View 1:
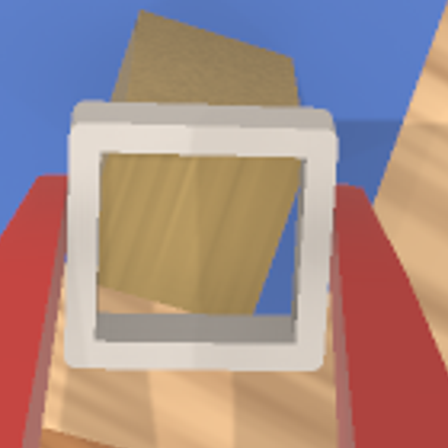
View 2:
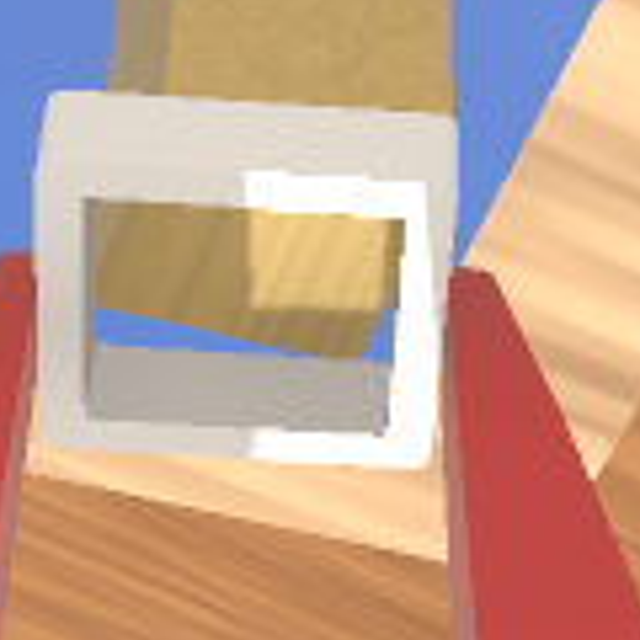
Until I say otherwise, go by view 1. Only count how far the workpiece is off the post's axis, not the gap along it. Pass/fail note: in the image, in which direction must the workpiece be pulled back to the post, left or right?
Left
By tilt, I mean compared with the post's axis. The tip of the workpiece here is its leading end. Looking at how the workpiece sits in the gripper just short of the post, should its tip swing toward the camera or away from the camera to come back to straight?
Its tip should swing 2° away from the camera.
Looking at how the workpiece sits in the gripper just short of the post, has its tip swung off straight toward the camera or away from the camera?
Its tip has swung 2° toward the camera.
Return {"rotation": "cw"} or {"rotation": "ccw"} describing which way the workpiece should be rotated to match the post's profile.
{"rotation": "cw"}
